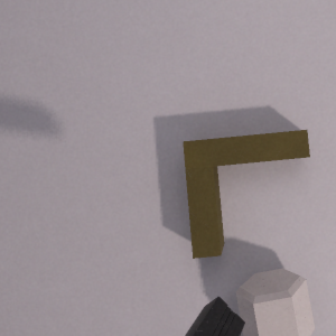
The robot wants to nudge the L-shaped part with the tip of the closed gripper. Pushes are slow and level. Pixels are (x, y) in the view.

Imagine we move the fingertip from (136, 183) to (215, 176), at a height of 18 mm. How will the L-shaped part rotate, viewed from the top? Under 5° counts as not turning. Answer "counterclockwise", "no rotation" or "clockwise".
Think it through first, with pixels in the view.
In the view, it goes mostly right.
The center of mass is at (230, 173).
The push's line passes through the center of mass.
Pushing right, through the center of mass, slides it with almost no turn.
Answer: no rotation
